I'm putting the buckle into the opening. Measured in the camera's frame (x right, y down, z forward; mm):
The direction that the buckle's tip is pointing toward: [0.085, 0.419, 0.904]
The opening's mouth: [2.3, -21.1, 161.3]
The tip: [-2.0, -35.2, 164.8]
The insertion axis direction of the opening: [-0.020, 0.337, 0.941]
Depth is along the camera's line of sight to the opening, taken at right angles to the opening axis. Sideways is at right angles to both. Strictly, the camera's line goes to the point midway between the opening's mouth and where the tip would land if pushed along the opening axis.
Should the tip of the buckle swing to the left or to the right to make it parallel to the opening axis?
left
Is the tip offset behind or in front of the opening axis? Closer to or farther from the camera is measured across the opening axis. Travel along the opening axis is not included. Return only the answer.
behind
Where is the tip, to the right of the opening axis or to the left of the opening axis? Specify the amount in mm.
4.8 mm left
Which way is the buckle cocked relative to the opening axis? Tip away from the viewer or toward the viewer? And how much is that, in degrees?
4.9° toward
